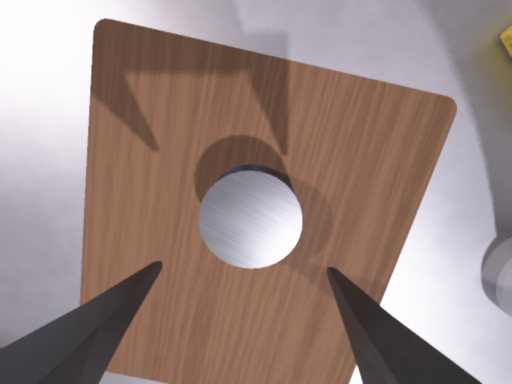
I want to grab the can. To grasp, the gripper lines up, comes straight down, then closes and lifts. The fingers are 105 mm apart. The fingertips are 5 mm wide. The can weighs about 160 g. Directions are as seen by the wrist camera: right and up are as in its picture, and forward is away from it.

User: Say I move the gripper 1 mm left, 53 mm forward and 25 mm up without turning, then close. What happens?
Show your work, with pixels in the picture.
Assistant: Open fingertips: [183, 217] and [309, 220]
Their height above the table: 30 mm
Way in: clear.
The fingers overlap it by 5 mm from their tips.
Width at the pads: 84 mm
Once gripped, the pads press on it head-on.
Weight: about 160 g
Center of mass: [251, 214], 1 mm horizontally from the middle of where it's gripped
The pads can hold that.
Answer: It's held firmly, and lifts cleanly.

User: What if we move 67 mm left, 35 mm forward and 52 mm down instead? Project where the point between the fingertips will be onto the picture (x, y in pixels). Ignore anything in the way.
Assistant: [159, 321]

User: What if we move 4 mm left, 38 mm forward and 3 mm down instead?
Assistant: [241, 256]
